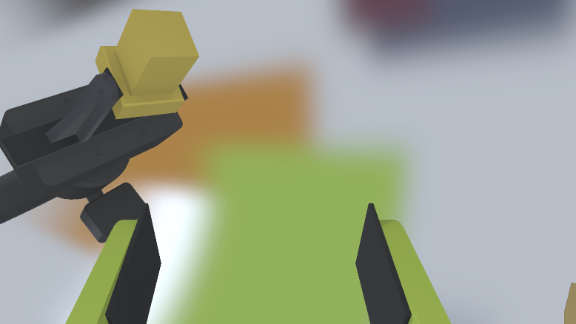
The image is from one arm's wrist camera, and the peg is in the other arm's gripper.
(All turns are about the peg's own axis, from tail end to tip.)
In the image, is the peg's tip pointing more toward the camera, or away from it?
Toward
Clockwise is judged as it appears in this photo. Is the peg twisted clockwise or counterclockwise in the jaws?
Clockwise
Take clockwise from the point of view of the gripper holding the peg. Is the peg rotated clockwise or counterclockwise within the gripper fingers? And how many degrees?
Counterclockwise, 15°
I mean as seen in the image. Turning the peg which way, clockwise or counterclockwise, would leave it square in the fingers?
Counterclockwise
